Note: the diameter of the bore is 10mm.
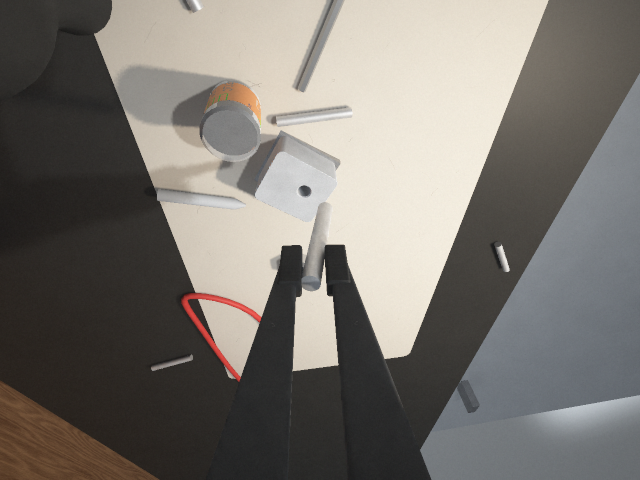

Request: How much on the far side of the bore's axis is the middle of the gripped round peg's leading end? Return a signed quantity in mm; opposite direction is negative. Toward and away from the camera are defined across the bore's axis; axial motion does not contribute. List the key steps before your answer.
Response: Tip at [325, 208], bore at [304, 191]
Gap along the axis ≈ 79.2 mm
Pushed straight in, it lands at [320, 148]
Its miss has a component of 43.1 px toward the camera
Scale that way ≈ 1.2 px/mm
Offset = 43.1 / 1.2 = 35.9 mm
Answer: -35.9
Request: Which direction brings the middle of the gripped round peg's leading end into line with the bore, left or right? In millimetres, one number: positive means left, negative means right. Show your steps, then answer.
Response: Tip at [325, 208], bore at [304, 191]
Gap along the axis ≈ 79.2 mm
Pushed straight in, it lands at [320, 148]
Its miss has a component of 17.5 px right
Scale that way ≈ 1.32 px/mm
Offset = 17.5 / 1.32 = 13.3 mm
Answer: +13.3
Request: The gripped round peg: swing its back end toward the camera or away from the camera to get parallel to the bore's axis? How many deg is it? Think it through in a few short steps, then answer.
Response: Tip at [325, 208]
50 mm back along its center line: [313, 269]
If it were straight, that would be at [330, 277]
The difference has a component of 7.3 px toward the camera
At about 1.79 px/mm, that's 7.3 / 1.79 = 4.1 mm
Its back end leans asin(4.1 / 50) = 5° that way, so its tip points away from the camera
Answer: Away, 5 degrees
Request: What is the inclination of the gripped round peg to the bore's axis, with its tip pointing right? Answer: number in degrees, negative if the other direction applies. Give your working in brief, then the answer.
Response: Tip at [325, 208]
50 mm back along its center line: [313, 269]
If it were straight, that would be at [330, 277]
The difference has a component of 17.2 px left
At about 2.52 px/mm, that's 17.2 / 2.52 = 6.8 mm
Its back end leans asin(6.8 / 50) = 8° that way, so its tip points right
Answer: +8
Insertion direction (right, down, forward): [-0.03, -0.60, 0.80]
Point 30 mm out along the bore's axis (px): [303, 213]
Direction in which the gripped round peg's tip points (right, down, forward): [0.11, -0.53, 0.84]
